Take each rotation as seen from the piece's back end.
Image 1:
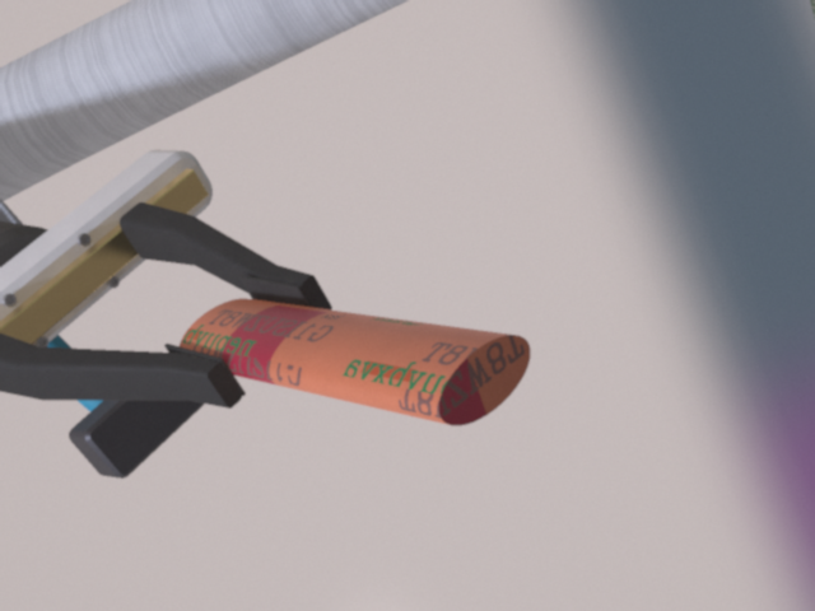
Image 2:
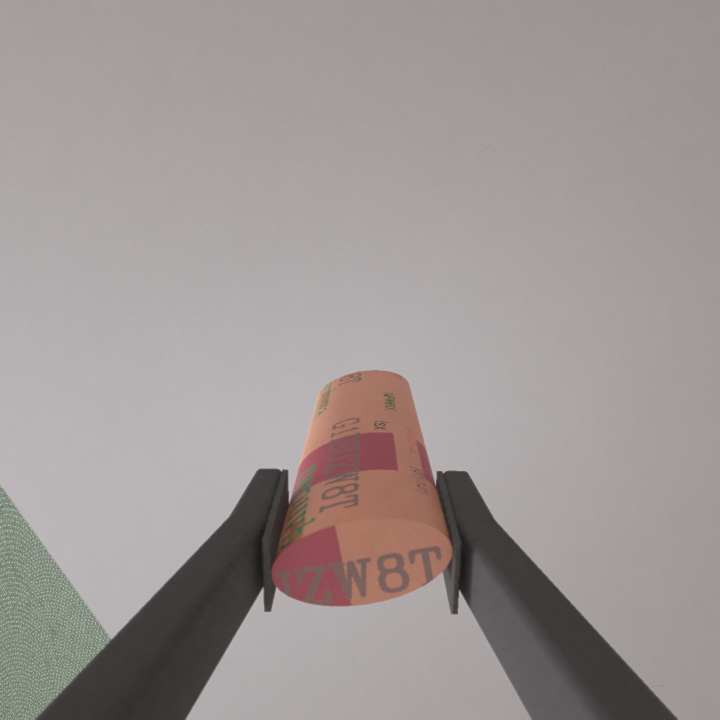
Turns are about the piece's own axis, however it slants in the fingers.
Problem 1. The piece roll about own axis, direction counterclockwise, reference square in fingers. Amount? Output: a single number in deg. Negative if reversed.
11

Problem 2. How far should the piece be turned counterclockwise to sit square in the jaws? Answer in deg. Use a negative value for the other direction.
-11
